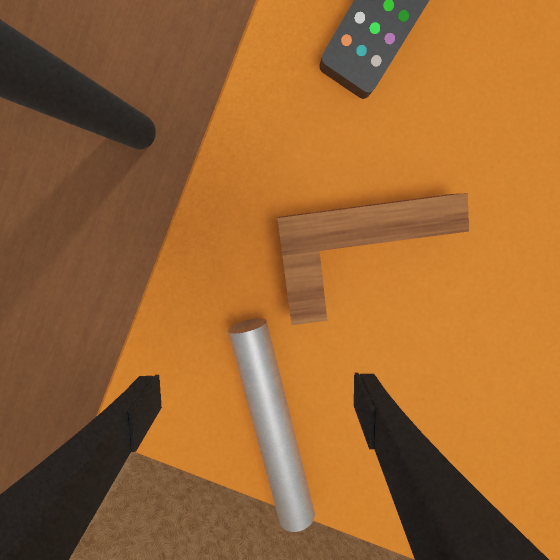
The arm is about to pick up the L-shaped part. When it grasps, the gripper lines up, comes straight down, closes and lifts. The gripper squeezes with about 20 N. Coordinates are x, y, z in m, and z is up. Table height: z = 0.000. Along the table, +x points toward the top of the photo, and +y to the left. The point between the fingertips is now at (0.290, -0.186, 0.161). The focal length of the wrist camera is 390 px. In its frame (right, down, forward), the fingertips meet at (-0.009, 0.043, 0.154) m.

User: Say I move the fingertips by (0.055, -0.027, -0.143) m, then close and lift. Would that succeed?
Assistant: No

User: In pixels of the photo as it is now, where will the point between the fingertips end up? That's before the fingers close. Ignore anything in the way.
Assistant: (305, 228)
